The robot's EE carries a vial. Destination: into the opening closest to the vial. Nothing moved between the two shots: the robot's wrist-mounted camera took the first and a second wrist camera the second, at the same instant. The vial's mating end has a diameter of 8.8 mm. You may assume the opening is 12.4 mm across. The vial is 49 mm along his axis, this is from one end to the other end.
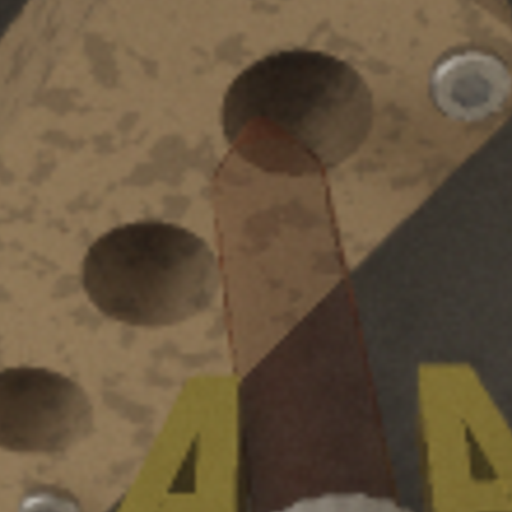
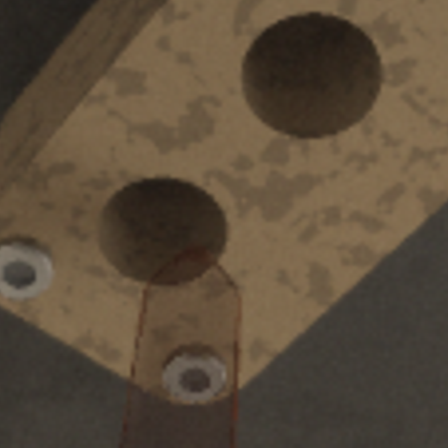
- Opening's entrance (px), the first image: [297, 114]
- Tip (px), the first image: [259, 127]
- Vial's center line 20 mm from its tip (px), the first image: [287, 292]
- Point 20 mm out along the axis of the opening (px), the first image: [312, 274]
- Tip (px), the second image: [196, 252]
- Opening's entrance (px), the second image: [162, 233]
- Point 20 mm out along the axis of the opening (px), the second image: [159, 367]
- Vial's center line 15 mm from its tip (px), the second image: [186, 353]
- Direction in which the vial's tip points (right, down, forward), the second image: [0.07, -0.72, 0.69]
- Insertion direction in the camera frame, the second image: [0.01, -0.72, 0.69]
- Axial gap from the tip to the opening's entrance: 2.4 mm
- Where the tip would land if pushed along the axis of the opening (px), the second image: [195, 238]
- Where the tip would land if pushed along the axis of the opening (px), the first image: [258, 110]

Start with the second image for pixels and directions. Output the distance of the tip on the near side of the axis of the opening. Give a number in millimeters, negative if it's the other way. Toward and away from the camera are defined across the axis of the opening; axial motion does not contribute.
-0.6

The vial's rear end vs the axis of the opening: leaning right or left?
Left

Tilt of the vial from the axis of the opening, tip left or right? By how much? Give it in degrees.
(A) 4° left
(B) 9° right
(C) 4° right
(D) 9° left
C

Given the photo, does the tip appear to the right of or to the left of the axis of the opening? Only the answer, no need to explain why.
Right

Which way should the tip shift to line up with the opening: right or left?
Left

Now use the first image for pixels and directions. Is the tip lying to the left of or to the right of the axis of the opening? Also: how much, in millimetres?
3.1 mm left

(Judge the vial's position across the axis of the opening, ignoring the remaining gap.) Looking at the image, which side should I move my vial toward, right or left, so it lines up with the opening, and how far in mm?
Right, 3.1 mm
